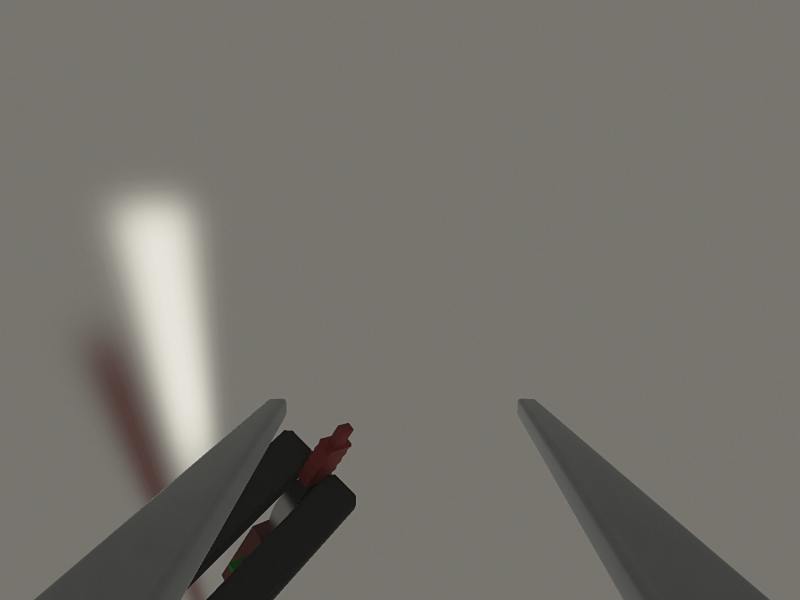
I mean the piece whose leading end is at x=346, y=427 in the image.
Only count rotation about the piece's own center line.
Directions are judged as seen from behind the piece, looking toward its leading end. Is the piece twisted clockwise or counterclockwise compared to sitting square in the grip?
Counterclockwise
